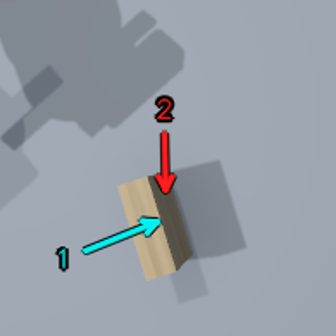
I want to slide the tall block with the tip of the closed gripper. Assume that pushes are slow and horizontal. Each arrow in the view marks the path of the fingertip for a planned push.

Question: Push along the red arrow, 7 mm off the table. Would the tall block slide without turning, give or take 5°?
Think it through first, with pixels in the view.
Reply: The push goes from [164, 133] to [165, 190].
In the view, it goes mostly down.
The center of mass is at [157, 222]. Projected to the push's height, it's at [166, 217].
The push's line passes through the center of mass.
Pushing down, through the center of mass, slides it with almost no turn.
Answer: Yes.
